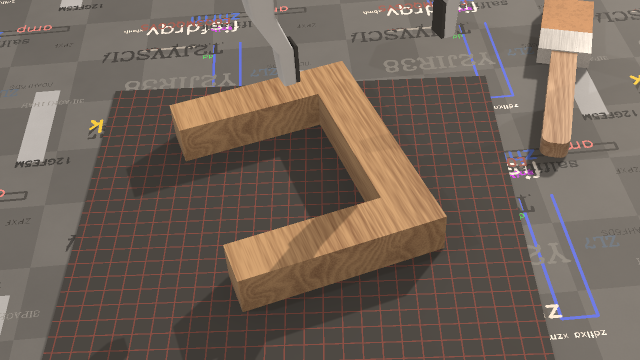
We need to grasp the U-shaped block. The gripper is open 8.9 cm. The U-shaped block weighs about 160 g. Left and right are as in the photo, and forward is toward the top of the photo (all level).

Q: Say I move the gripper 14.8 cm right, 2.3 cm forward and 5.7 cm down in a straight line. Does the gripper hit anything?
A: No.
